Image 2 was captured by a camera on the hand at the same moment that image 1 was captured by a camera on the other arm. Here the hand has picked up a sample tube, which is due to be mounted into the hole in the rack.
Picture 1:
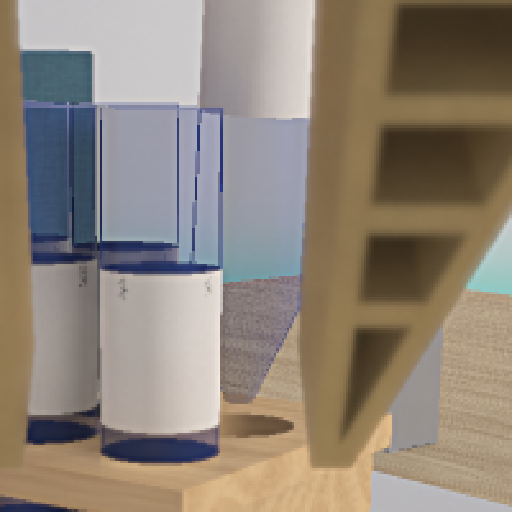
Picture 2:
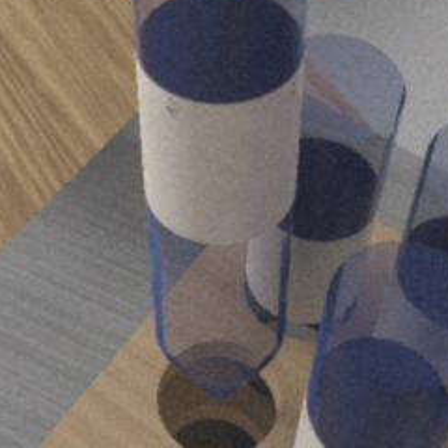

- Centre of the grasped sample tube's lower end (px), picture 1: (238, 400)
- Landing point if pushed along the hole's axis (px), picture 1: (238, 425)
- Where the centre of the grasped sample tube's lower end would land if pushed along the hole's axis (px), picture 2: (219, 397)
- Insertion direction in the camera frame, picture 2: [-0.04, 0.69, 0.72]
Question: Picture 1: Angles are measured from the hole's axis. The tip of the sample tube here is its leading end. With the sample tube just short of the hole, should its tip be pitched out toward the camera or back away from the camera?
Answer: Out toward the camera
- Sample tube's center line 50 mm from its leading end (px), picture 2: (220, 190)
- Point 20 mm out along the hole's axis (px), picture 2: (223, 340)
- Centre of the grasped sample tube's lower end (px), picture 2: (220, 385)
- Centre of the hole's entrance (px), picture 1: (239, 425)
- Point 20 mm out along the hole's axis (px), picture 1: (240, 316)
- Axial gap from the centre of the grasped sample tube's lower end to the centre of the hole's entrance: 0.45 cm
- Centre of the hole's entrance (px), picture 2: (218, 397)
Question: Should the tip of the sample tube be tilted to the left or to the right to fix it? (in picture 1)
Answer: The tip should be tilted to the right.
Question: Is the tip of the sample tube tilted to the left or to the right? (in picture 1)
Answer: The tip is tilted to the left.
